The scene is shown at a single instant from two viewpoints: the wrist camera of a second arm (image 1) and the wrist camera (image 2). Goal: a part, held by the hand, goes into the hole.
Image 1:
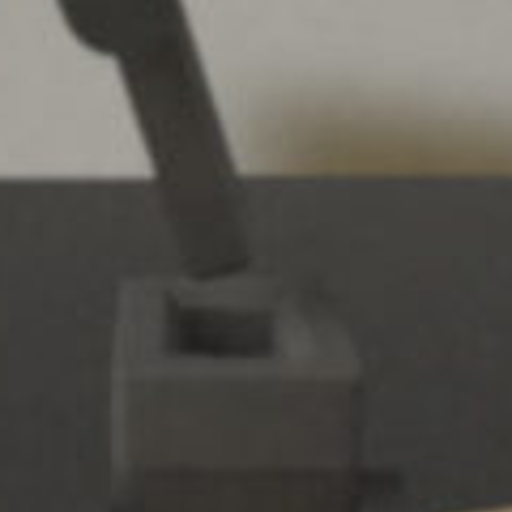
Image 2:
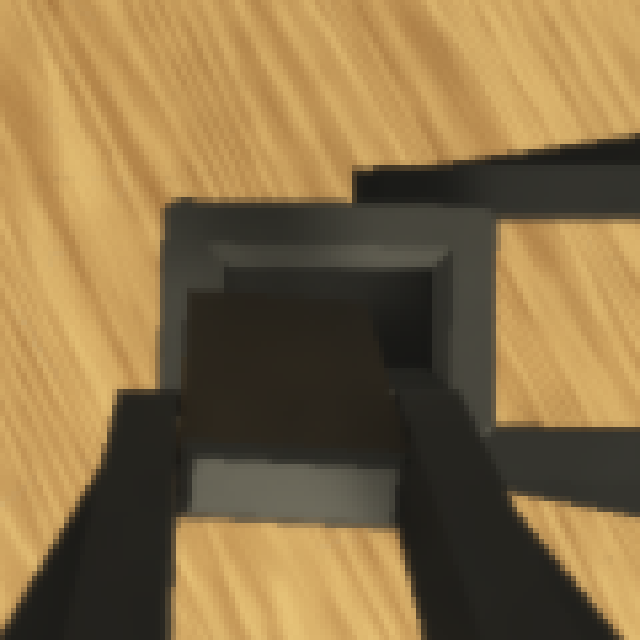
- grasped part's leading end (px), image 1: (223, 250)
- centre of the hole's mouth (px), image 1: (232, 319)
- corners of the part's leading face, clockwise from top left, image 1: (206, 233), (243, 222), (243, 269), (202, 281)
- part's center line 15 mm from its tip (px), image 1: (179, 115)
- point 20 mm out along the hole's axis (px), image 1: (238, 121)
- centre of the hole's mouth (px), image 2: (327, 315)
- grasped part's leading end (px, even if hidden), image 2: (273, 323)
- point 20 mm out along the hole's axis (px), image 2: (327, 313)
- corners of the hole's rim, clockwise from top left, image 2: (224, 262), (433, 266), (432, 369), (221, 365)
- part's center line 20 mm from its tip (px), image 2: (282, 399)
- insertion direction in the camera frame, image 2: [0.01, 0.14, 0.99]
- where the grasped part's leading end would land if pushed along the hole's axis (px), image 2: (275, 323)
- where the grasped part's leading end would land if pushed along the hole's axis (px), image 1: (222, 305)

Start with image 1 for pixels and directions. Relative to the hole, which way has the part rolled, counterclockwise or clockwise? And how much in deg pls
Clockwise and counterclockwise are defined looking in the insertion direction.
4° clockwise

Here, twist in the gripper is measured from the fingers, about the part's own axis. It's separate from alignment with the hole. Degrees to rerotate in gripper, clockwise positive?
-4°

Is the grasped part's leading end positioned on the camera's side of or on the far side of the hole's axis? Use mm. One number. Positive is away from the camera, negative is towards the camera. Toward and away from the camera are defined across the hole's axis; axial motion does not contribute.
5.1

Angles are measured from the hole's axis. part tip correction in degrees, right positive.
-19

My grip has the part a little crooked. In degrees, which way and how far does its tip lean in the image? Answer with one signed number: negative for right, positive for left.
-19°

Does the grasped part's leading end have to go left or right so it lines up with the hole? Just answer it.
right

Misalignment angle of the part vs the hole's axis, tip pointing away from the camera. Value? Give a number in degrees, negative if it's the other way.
6

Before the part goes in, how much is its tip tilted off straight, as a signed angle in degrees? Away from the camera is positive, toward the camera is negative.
+6°

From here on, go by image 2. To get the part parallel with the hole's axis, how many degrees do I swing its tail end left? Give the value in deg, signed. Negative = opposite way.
4

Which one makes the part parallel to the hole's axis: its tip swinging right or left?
right
